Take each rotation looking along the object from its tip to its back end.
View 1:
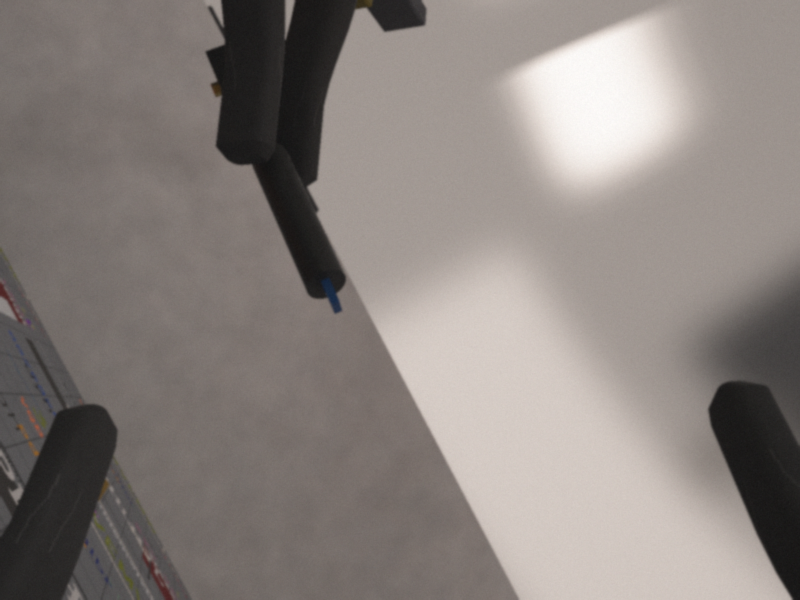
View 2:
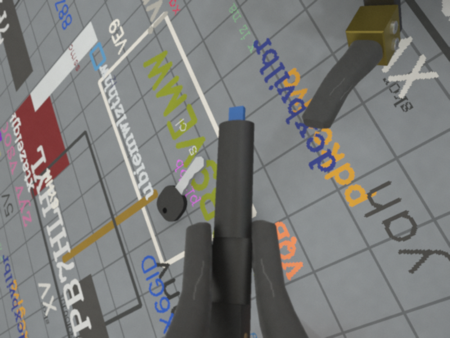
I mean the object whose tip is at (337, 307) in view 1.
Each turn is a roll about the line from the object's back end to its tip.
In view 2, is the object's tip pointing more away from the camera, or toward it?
Away

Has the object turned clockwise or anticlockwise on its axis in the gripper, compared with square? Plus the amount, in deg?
Clockwise, 23°

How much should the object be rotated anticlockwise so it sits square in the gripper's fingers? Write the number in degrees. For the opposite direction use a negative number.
23
